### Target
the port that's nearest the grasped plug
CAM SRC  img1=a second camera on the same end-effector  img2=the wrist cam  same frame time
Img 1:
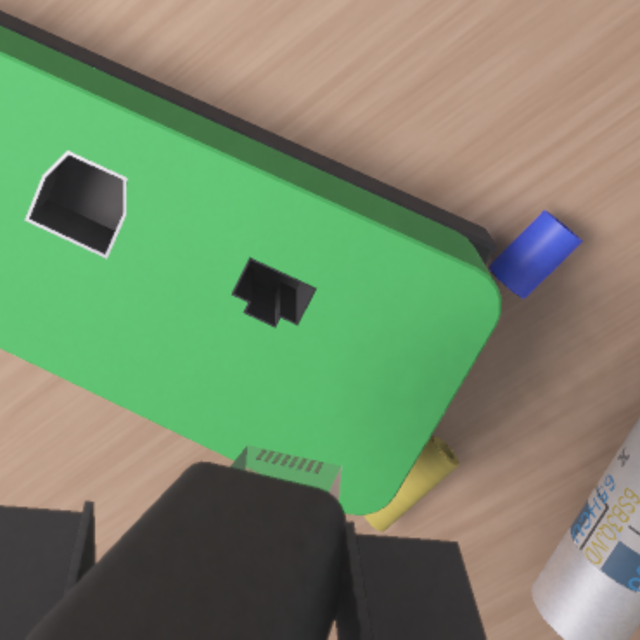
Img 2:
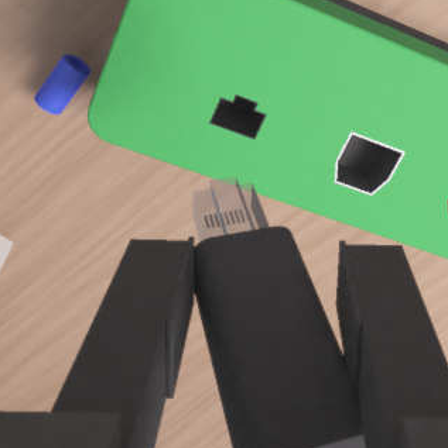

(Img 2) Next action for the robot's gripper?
Tilt the grasped plug's rear end 13° left and 13° closer to the camera, pivoting on its leading end. Twist it 22° clockwise, as seen from its rear end. Shift the grasped plug 3.6 mm right and 4.2 mm farther from the camera. Then push it straight in.
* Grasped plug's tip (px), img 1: (292, 481)
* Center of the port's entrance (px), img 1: (273, 291)
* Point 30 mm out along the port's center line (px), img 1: (268, 377)
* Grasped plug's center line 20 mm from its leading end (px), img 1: (246, 557)
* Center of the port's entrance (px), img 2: (238, 118)
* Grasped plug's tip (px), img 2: (222, 198)
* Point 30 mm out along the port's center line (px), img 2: (239, 174)
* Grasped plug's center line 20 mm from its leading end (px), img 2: (248, 277)
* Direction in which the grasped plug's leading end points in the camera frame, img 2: [-0.30, -0.57, 0.77]
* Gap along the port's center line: 47.0 mm
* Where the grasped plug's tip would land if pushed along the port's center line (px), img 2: (223, 104)
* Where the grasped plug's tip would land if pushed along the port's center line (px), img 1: (293, 315)
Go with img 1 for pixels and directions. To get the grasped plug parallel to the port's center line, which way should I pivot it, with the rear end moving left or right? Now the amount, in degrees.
13° right
